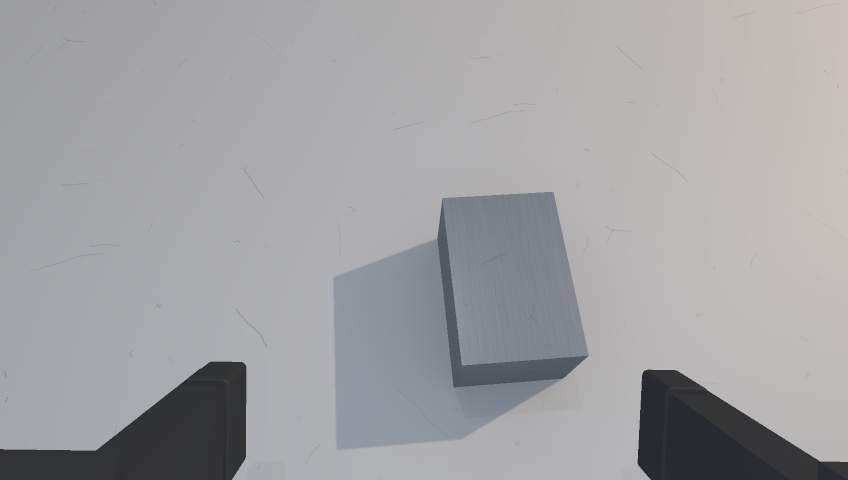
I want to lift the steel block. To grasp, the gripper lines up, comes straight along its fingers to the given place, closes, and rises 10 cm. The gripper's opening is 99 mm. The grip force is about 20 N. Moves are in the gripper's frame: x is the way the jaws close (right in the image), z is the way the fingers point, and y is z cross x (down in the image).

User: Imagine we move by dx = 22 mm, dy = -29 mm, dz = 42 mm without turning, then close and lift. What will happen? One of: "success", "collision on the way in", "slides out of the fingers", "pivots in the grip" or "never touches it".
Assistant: success
